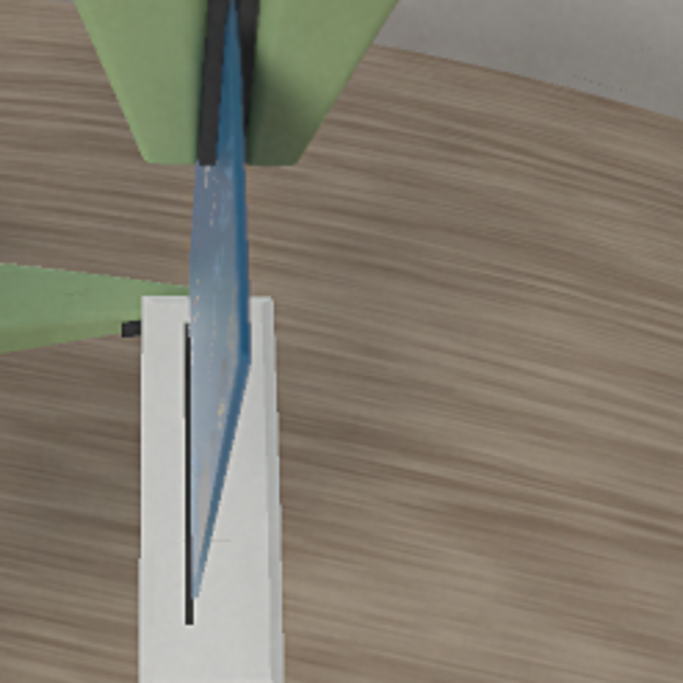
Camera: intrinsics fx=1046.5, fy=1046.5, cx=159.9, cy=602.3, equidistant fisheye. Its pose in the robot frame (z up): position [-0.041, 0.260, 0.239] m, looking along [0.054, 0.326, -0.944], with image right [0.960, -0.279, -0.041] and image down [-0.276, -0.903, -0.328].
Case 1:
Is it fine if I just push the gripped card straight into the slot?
Yes. It's lined up and straight, so slide it straight in.
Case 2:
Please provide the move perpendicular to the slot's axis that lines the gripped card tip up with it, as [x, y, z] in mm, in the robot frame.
[0.0, 0.0, 0.0]
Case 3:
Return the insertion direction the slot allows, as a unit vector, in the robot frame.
[0.00, 0.16, -0.99]
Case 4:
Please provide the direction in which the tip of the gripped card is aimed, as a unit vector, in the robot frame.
[0.00, 0.16, -0.99]
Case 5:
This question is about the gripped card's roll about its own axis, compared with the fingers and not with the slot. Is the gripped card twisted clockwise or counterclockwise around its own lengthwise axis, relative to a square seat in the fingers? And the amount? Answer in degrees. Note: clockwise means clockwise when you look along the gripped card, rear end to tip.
0.0°
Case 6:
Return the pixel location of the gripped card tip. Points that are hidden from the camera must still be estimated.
(193, 421)
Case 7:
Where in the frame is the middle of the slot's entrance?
(188, 466)
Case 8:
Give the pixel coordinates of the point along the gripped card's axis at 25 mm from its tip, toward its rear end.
(200, 354)
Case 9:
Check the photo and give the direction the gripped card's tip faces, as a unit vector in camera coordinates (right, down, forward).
[-0.01, 0.17, 0.98]
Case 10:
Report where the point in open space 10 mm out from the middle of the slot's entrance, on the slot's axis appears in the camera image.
(190, 448)
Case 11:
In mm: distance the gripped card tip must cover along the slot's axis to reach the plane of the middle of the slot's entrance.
22.7 mm
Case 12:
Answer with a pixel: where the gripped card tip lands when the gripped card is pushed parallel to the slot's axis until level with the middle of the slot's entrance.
(188, 466)
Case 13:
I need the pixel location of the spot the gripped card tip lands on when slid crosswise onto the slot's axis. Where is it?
(193, 421)
